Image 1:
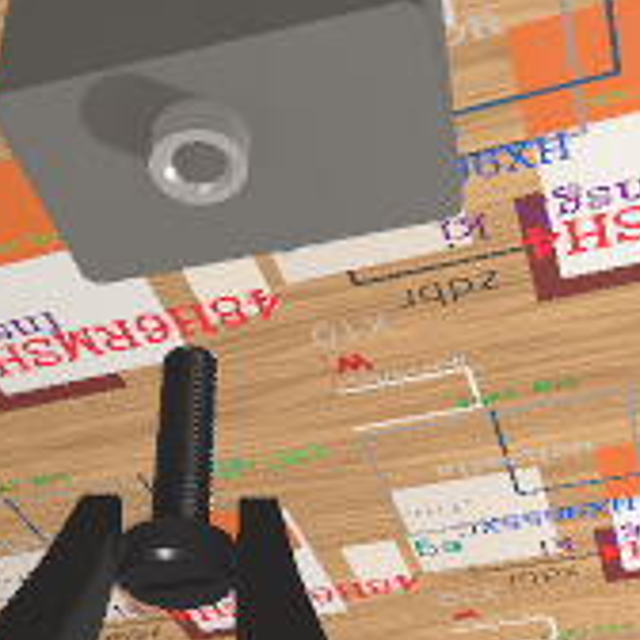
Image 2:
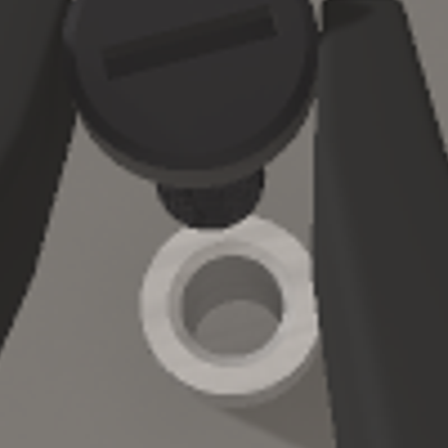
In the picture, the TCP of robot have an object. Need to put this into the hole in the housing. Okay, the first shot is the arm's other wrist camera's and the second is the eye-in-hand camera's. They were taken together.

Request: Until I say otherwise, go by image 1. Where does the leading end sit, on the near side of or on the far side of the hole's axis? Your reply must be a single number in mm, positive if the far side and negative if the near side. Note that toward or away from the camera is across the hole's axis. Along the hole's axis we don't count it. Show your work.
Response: Leading end at [190, 361], hole at [198, 167]
Gap along the axis ≈ 37.0 mm
Pushed straight in, it lands at [200, 177]
Its miss has a component of 9.0 px to the far side
Scale that way ≈ 4.79 px/mm
Offset = 9.0 / 4.79 = 1.9 mm
Answer: 1.9
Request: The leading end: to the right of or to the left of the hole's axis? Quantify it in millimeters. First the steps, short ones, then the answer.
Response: Leading end at [190, 361], hole at [198, 167]
Gap along the axis ≈ 37.0 mm
Pushed straight in, it lands at [200, 177]
Its miss has a component of 2.7 px right
Scale that way ≈ 6.41 px/mm
Offset = 2.7 / 6.41 = 0.4 mm
Answer: Right, 0.4 mm
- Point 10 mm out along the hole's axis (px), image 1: [195, 214]
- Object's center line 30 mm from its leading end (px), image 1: [178, 544]
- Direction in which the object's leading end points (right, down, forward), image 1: [0.02, -0.83, 0.56]
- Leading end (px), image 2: [211, 179]
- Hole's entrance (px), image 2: [232, 303]
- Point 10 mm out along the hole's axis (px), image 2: [227, 280]
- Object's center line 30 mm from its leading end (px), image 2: [194, 67]
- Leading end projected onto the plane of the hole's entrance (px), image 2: [229, 281]
